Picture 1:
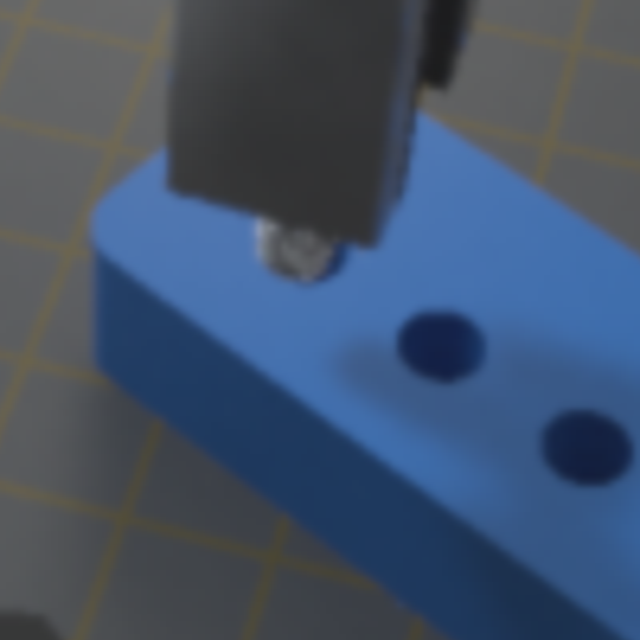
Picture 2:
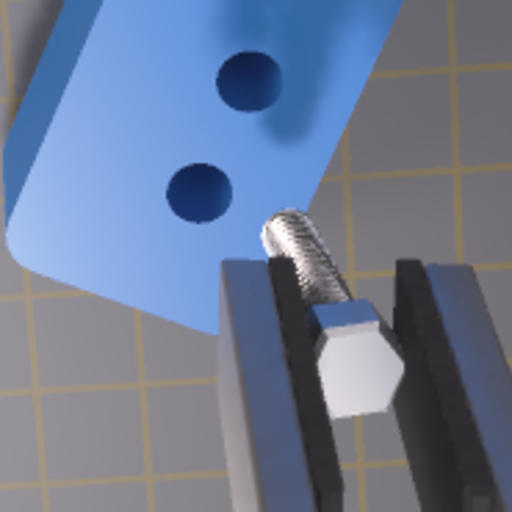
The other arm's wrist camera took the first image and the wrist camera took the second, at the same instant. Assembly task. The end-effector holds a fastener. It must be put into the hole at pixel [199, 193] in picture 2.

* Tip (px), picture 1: (294, 250)
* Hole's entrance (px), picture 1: (304, 248)
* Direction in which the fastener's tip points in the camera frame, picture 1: [-0.04, 0.48, 0.88]
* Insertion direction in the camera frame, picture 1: [-0.03, 0.56, 0.83]
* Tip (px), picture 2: (288, 232)
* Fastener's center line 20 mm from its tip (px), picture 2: (351, 362)
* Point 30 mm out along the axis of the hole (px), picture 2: (246, 398)
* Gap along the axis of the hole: 8.2 mm
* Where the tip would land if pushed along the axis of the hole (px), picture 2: (273, 183)
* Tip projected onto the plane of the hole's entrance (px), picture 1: (286, 326)
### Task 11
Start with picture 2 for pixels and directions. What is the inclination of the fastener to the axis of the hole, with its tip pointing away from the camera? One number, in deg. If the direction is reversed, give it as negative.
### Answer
1
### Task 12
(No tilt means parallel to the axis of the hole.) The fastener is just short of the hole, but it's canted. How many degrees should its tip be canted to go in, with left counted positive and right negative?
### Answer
-5°
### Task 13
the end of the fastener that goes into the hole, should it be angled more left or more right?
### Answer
right
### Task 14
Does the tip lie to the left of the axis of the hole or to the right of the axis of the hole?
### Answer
Right
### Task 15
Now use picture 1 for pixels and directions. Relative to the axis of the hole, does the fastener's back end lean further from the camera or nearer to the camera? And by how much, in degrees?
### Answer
Nearer, 5°
